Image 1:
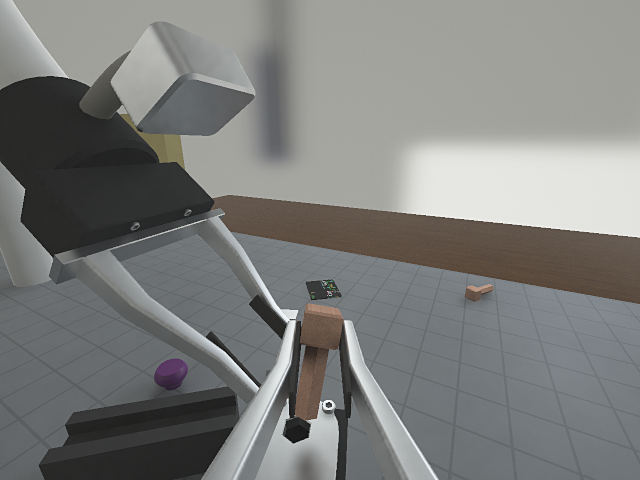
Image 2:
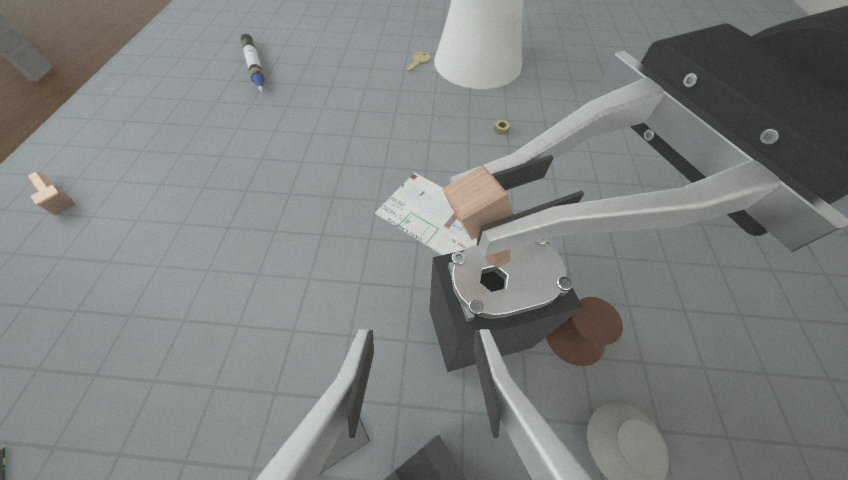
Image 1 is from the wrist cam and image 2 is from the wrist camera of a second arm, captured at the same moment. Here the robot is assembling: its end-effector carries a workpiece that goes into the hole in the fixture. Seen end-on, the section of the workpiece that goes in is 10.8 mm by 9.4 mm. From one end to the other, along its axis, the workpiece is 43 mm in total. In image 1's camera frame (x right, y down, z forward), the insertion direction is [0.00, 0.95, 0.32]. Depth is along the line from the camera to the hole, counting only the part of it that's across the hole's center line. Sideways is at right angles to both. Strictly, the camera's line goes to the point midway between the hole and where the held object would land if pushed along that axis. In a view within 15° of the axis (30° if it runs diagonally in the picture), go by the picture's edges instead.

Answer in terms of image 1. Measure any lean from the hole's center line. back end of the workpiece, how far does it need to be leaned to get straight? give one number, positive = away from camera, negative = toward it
-19°
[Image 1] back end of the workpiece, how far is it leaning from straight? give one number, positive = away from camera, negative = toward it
+19°
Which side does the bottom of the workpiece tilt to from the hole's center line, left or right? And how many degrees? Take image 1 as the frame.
left, 12°
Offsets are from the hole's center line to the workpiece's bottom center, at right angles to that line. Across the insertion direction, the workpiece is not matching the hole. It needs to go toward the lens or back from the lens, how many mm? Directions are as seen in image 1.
Back from the lens, 2.5 mm.
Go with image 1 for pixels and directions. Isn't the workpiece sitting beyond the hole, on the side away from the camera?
No
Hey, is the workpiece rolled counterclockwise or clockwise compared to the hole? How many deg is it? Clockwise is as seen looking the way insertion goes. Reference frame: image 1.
counterclockwise, 7°
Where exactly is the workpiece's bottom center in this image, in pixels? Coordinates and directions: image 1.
(305,412)
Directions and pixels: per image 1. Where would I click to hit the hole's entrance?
(296,428)
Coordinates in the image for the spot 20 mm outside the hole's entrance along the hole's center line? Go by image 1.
(295,391)
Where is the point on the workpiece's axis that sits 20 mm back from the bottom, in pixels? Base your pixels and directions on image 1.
(314,364)
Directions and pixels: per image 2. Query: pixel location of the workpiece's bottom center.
(498,256)
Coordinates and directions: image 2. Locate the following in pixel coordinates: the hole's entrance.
(493,278)
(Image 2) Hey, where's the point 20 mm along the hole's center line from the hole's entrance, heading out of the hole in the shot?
(504,256)
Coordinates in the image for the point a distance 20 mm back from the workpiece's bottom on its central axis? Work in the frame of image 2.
(488,229)
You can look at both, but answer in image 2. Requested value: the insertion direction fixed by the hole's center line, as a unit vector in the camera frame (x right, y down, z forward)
[-0.01, 0.52, 0.85]
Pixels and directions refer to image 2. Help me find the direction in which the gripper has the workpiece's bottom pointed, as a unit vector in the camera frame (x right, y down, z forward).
[0.37, 0.51, 0.78]
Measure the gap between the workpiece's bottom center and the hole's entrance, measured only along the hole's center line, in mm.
11.3 mm
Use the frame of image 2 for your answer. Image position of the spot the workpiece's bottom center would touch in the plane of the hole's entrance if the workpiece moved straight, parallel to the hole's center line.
(493,268)
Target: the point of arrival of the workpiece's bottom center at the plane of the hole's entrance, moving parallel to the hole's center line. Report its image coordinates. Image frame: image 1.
(306,433)
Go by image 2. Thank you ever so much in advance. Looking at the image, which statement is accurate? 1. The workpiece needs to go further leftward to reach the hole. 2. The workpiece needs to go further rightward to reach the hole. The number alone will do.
2
